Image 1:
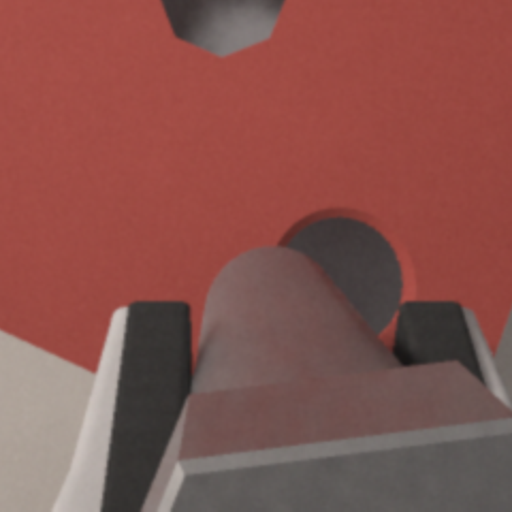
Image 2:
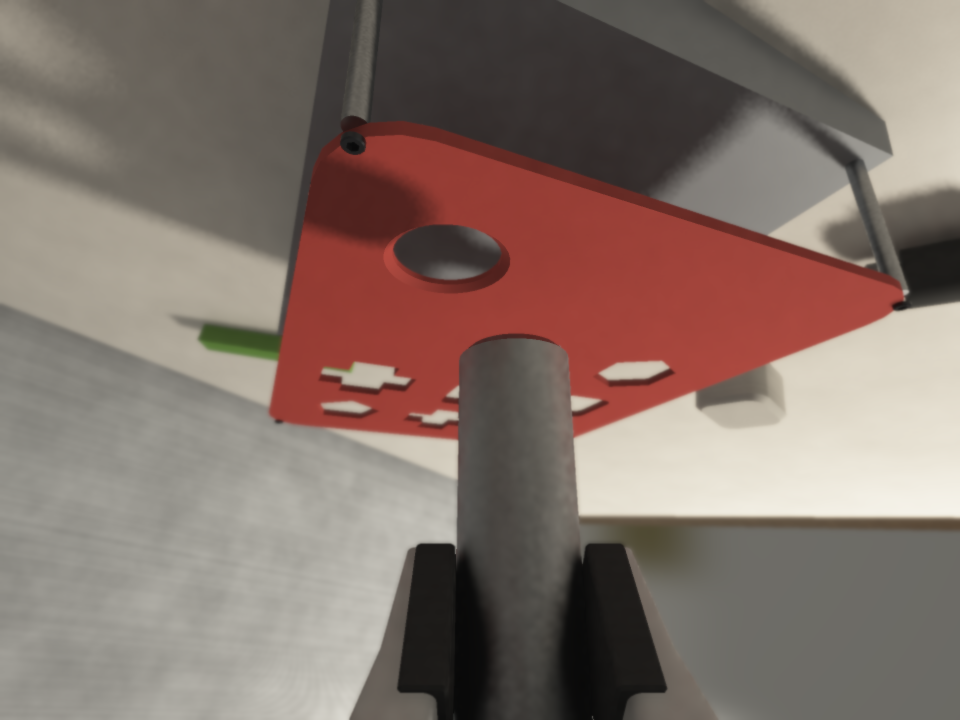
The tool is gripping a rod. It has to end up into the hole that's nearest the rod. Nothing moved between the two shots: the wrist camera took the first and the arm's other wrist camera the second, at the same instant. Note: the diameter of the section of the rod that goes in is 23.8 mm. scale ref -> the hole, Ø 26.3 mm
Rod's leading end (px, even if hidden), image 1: (272, 315)
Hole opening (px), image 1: (341, 283)
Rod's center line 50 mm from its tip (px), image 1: (293, 396)
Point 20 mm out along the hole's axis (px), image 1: (355, 300)
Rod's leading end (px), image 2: (513, 352)
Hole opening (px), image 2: (447, 262)
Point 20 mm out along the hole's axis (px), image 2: (445, 338)
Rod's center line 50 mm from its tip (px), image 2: (519, 601)
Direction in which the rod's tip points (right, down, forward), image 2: [0.00, -0.93, 0.37]
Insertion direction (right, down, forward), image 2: [0.00, -0.93, 0.37]
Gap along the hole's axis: 24 mm
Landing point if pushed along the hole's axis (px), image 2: (510, 258)
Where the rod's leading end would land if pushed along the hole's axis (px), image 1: (266, 292)
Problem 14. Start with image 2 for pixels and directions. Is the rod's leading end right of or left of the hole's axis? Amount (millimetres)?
Right, 15 mm
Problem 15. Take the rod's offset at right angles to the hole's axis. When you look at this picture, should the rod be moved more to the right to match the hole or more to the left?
left
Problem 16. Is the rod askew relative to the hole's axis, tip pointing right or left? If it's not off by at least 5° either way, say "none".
none
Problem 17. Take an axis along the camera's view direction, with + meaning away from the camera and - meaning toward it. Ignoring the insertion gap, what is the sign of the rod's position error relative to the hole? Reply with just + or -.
-
